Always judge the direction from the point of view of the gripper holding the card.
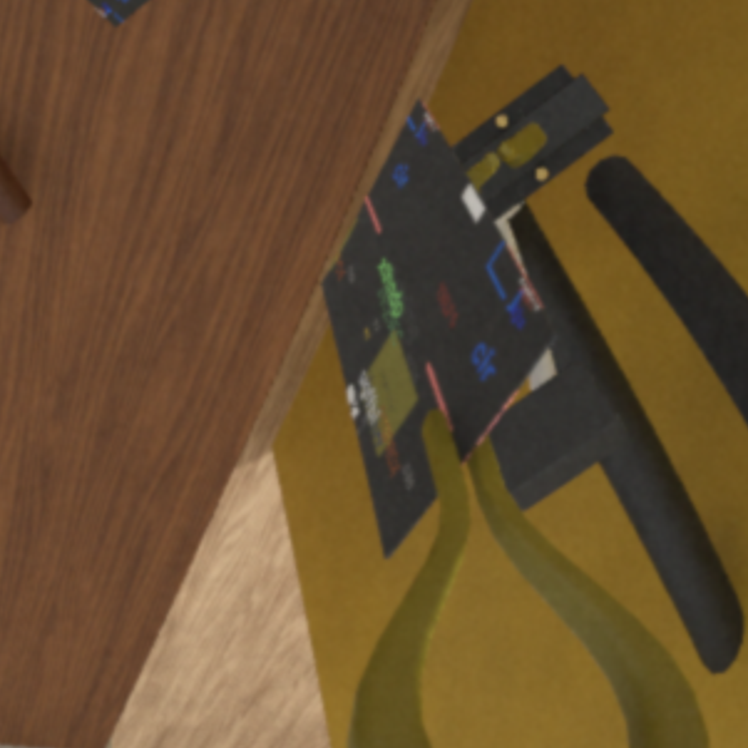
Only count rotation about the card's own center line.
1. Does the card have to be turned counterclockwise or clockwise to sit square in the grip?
Counterclockwise
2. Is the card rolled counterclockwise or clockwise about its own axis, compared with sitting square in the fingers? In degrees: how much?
Clockwise, 19°
